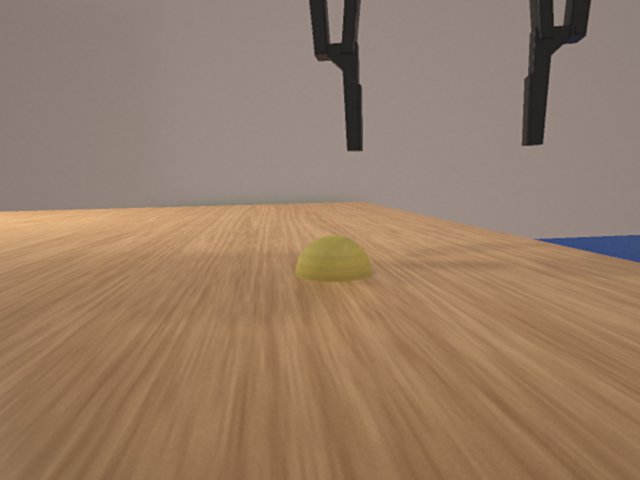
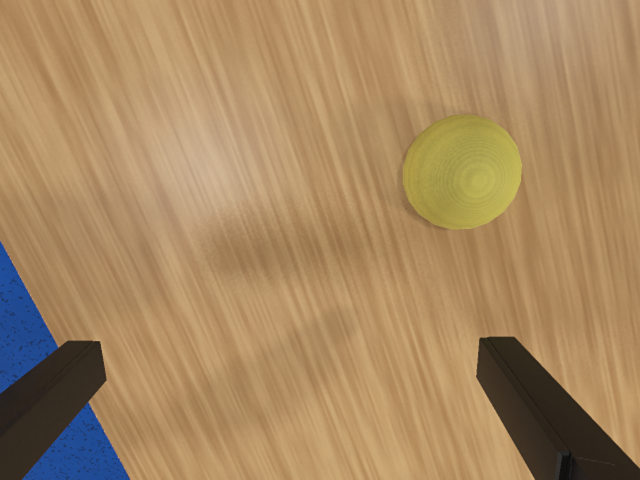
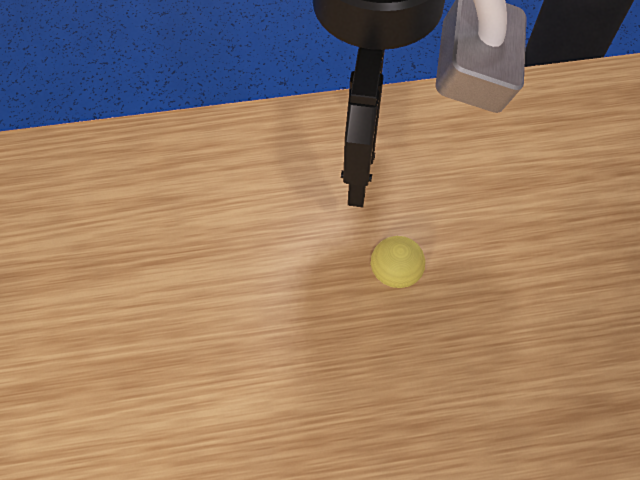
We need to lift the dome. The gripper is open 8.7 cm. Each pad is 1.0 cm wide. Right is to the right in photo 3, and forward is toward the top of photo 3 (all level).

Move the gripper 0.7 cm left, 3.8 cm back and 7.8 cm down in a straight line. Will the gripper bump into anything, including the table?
Yes
